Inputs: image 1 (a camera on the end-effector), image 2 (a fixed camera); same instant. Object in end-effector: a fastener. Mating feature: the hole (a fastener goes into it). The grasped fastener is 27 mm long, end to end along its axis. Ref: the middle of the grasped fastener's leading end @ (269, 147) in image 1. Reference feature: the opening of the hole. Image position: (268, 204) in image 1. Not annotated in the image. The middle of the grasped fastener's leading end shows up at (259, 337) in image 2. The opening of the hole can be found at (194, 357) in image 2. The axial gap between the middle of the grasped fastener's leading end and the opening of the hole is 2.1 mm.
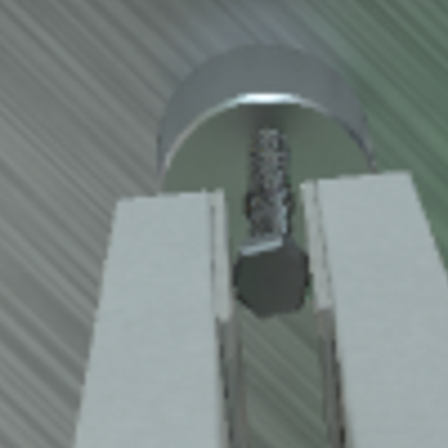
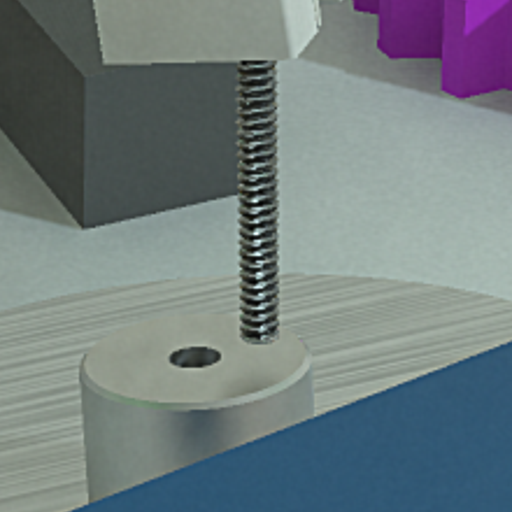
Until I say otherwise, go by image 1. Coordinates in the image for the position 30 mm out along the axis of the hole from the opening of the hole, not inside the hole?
(285, 383)

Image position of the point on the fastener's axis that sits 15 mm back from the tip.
(270, 216)

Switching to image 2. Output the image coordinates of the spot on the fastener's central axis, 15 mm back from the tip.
(257, 142)

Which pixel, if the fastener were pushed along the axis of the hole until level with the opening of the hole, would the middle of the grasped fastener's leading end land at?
(261, 364)

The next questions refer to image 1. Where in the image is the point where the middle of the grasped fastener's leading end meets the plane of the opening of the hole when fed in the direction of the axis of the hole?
(268, 137)

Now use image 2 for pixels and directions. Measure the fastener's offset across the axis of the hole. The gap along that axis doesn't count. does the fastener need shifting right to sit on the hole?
no

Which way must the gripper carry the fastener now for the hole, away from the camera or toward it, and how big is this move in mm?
Away from the camera, 2.1 mm.

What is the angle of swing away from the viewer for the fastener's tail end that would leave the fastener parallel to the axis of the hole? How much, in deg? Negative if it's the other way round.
-1

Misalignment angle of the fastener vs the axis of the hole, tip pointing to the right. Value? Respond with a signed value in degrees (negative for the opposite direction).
-3

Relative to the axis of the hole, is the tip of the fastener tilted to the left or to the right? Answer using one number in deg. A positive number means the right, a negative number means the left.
-3
